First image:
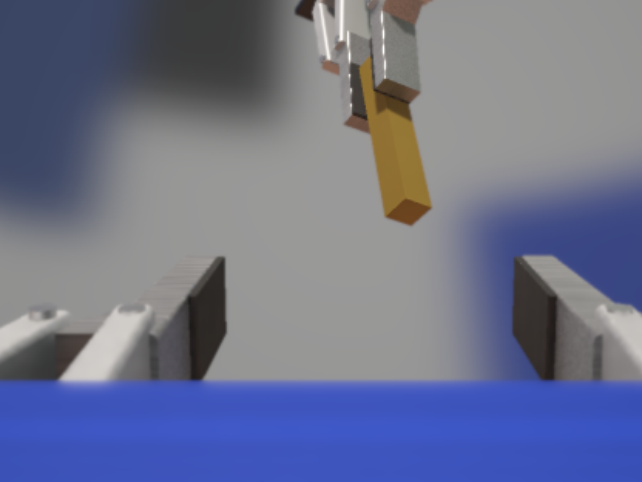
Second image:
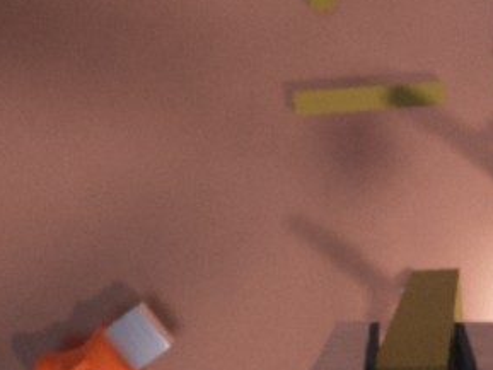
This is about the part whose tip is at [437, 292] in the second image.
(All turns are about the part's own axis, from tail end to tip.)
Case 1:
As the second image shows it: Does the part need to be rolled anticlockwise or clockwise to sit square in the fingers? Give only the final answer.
Clockwise
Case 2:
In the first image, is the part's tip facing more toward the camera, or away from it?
Toward
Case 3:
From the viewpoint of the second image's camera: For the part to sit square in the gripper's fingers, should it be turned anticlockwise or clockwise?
Clockwise
